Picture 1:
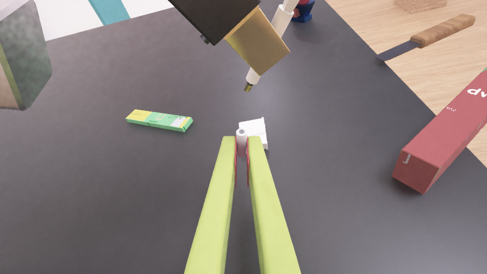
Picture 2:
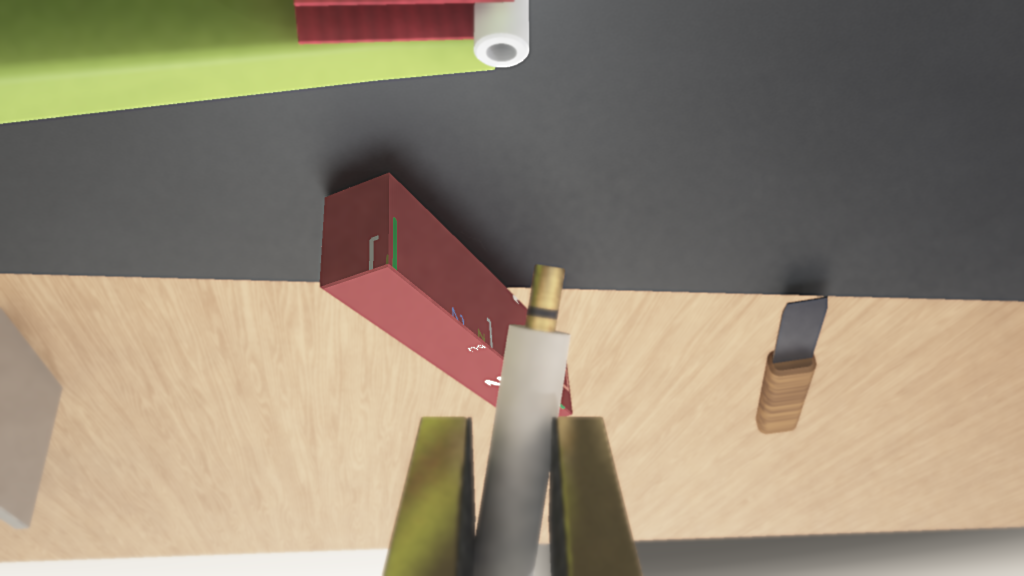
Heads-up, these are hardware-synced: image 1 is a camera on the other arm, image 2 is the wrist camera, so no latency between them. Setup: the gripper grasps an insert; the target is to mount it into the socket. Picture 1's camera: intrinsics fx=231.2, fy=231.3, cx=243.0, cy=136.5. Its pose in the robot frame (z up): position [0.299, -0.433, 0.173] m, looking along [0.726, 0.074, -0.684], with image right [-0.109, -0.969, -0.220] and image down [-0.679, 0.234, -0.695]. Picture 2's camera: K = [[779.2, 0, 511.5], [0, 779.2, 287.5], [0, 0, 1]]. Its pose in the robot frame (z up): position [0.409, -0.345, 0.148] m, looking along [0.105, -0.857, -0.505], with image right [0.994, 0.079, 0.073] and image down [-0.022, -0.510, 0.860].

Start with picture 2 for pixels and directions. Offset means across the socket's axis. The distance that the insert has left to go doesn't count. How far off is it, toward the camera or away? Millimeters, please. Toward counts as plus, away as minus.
-4.8 mm

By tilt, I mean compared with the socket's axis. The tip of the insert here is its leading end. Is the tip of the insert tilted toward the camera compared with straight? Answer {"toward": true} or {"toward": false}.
{"toward": true}

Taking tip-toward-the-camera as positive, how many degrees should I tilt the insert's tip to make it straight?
-19 degrees

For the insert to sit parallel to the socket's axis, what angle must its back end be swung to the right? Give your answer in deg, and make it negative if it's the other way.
+9

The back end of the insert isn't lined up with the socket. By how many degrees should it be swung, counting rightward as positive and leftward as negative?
+9°

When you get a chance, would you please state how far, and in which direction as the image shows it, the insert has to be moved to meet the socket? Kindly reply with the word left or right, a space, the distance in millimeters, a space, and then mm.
left 6.4 mm

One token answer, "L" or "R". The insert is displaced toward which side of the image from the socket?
R
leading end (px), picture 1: (246, 90)
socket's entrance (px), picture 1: (241, 131)
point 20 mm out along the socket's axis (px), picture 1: (241, 109)
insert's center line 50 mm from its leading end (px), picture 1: (284, 12)
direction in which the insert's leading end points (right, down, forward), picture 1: [-0.35, 0.58, 0.73]
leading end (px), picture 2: (549, 266)
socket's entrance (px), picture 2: (501, 52)
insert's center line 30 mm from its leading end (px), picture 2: (514, 489)
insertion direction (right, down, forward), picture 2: [0.00, -0.95, 0.31]
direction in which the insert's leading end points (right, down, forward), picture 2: [0.15, -0.99, -0.02]
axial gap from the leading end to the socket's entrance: 29.8 mm
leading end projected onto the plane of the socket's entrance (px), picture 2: (546, 72)
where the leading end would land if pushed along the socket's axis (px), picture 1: (246, 124)
